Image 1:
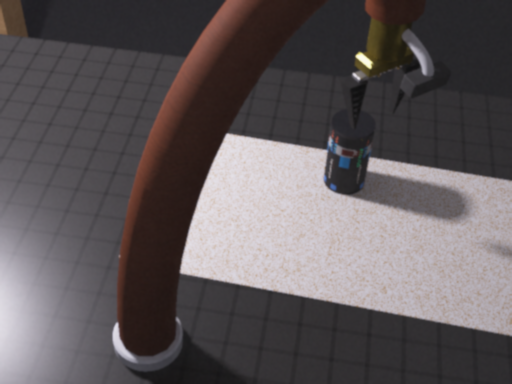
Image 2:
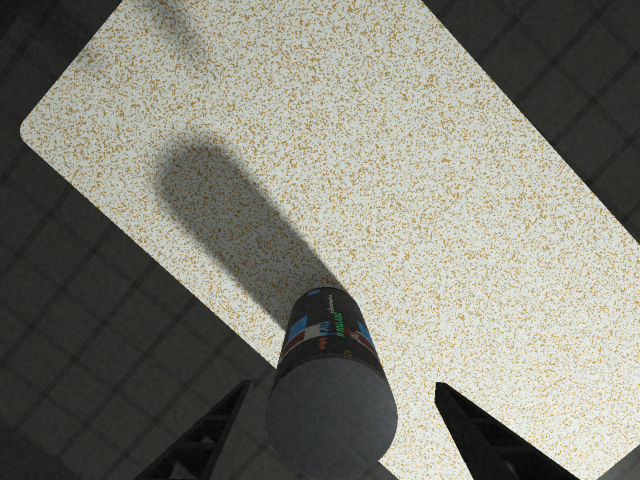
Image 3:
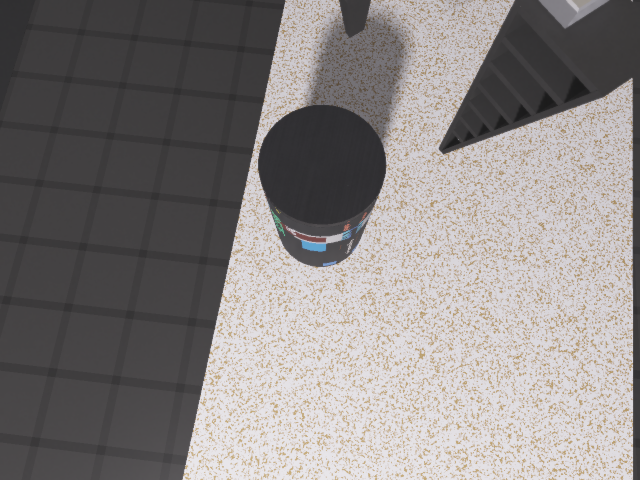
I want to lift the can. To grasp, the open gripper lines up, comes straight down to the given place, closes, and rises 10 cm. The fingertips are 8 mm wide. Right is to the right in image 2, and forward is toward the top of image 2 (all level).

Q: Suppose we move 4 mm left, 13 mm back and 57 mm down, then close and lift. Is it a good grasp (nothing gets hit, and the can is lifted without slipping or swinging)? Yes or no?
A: No

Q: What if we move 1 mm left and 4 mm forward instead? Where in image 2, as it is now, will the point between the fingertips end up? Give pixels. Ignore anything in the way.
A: (342, 380)

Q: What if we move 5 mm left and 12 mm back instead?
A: (329, 420)

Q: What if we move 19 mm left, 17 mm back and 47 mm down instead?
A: (300, 364)

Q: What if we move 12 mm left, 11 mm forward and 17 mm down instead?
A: (313, 339)

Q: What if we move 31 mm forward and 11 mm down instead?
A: (343, 299)

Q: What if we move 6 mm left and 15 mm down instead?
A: (325, 368)

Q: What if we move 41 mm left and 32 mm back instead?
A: (232, 470)

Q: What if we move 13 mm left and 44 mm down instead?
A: (310, 336)
